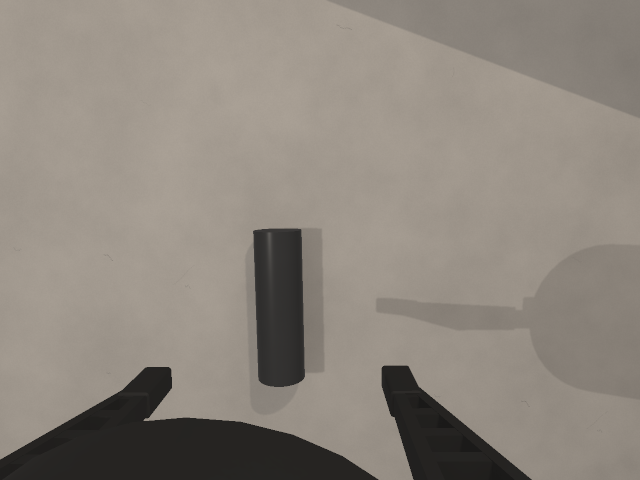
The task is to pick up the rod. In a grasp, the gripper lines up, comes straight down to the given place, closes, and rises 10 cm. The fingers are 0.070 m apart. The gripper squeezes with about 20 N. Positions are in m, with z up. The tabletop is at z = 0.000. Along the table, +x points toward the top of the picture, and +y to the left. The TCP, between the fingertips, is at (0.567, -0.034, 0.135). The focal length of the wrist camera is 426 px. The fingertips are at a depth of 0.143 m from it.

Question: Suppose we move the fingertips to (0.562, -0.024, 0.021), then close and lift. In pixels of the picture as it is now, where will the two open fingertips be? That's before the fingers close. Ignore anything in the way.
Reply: (221, 305) and (337, 304)

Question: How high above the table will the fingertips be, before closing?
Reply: 0.021 m

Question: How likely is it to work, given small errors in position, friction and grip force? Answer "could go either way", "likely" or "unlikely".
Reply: could go either way

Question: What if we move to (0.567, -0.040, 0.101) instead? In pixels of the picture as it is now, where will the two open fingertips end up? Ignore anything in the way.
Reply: (214, 343) and (383, 341)
